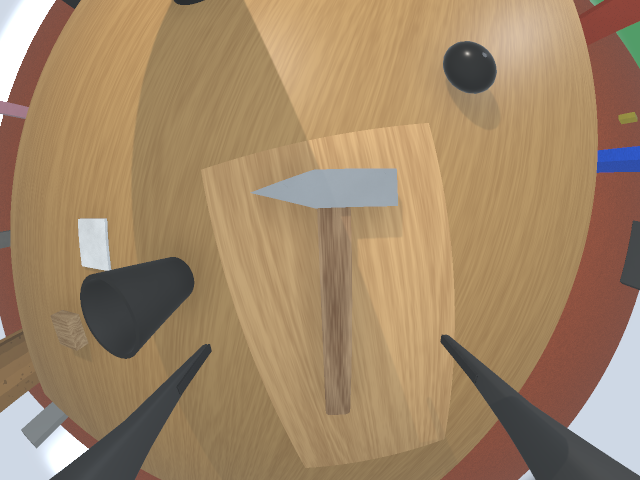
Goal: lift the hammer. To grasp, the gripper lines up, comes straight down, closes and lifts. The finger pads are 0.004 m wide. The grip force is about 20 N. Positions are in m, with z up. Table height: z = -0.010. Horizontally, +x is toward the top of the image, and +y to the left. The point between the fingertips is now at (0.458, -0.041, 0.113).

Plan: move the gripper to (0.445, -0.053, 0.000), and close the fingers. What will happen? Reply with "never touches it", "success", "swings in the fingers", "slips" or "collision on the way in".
swings in the fingers

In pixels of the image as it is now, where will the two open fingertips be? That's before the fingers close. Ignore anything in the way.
(275, 292) and (396, 287)

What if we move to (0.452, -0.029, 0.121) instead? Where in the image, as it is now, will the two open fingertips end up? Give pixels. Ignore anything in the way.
(186, 362) and (421, 360)

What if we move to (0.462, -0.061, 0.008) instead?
(282, 278) and (409, 271)

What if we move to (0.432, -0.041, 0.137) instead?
(205, 419) and (447, 410)

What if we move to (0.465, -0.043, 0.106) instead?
(219, 327) and (440, 317)

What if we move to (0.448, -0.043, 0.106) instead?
(223, 357) and (434, 348)

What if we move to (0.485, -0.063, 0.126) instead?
(240, 311) and (504, 291)
